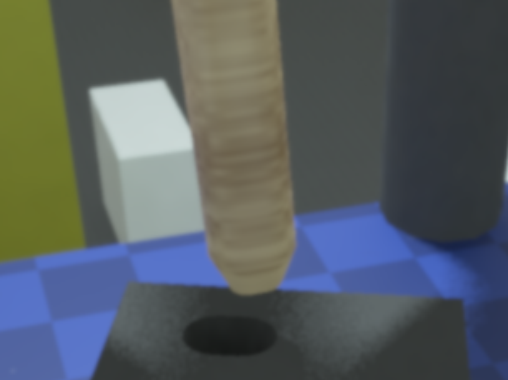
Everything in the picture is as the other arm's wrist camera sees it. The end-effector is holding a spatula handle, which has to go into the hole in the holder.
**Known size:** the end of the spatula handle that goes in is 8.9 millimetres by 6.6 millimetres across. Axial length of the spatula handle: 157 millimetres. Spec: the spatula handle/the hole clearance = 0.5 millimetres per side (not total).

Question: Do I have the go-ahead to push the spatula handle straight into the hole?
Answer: Not yet. Tilt the spatula handle's back end 5 deg right, pivoting on its leading end. Twist it 17 deg clockwise, as seen from its back end. Move the spatula handle 3 mm left and 1 mm towards the camera. Then slide it straight in.
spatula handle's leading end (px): [256, 283]
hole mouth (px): [229, 335]
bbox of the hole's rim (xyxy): [182, 315, 276, 356]
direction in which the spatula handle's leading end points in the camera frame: [0.06, 0.77, 0.64]
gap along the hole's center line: 6 mm
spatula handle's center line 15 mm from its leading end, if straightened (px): [254, 143]
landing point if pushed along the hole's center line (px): [256, 330]
